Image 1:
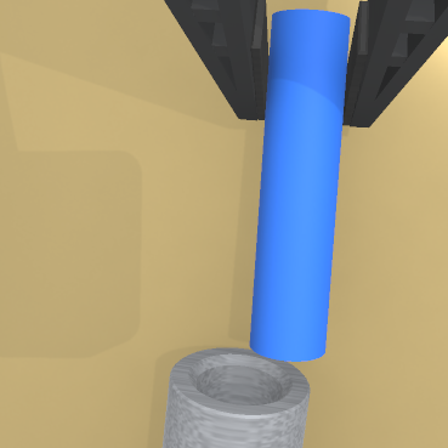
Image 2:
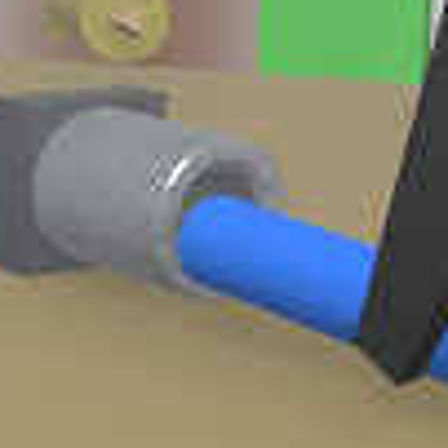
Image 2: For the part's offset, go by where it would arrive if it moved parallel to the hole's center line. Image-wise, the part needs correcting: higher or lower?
Higher

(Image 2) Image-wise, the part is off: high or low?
Low

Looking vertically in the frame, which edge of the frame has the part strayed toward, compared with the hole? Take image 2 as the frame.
The bottom edge

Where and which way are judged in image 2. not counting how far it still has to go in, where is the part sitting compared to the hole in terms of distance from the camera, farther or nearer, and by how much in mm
nearer, 7 mm

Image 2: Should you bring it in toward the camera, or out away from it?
Out away from it

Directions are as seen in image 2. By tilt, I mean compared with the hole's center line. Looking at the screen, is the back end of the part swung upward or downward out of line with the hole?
downward

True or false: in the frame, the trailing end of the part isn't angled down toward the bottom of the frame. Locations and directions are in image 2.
False

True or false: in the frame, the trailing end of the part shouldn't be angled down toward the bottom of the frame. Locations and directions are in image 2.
True

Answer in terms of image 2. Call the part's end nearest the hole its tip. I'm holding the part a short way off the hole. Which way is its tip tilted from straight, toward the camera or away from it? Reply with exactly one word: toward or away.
toward

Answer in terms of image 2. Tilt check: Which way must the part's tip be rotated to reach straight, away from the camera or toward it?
The tip must be rotated 4° away from the camera.

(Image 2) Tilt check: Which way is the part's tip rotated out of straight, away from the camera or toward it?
The tip is rotated 4° toward the camera.
